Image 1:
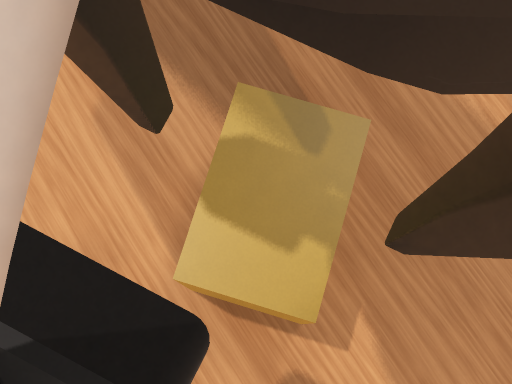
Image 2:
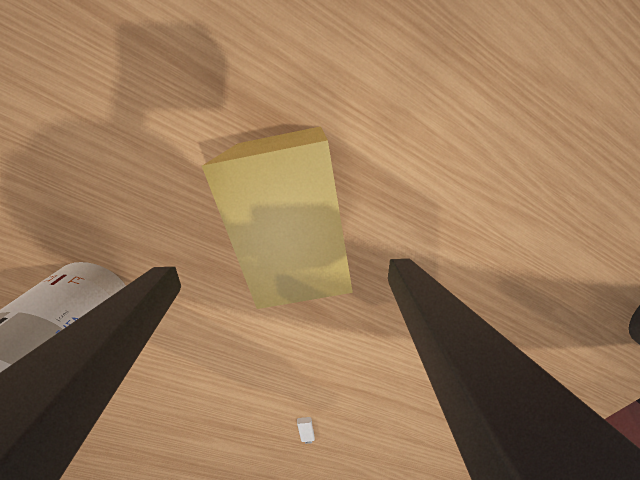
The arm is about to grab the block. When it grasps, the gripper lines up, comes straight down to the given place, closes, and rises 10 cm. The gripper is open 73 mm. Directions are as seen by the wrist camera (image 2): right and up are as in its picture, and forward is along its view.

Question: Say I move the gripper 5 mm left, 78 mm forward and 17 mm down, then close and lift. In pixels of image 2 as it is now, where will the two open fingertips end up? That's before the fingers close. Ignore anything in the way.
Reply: (234, 286) and (349, 282)

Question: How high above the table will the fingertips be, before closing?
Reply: 23 mm

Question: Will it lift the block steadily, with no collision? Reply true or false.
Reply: false
